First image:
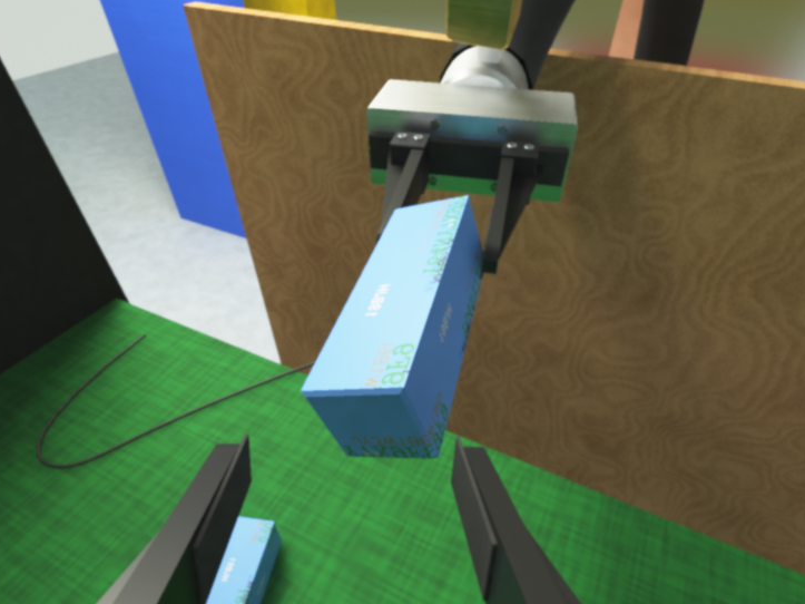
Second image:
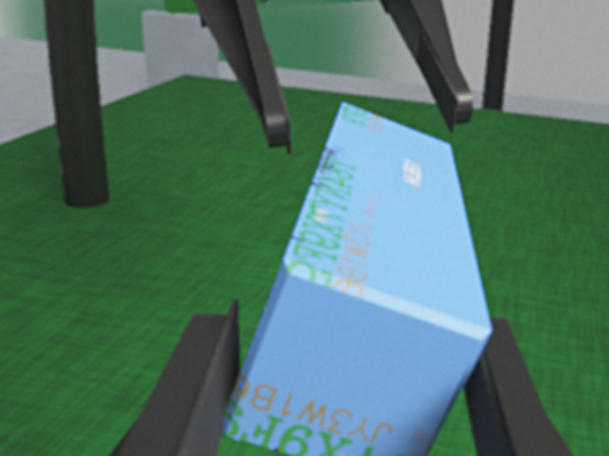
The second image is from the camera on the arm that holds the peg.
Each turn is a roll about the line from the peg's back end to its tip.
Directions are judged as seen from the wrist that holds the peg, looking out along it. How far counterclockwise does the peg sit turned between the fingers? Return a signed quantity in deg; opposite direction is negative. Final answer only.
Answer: -19
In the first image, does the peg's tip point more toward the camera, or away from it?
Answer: Toward
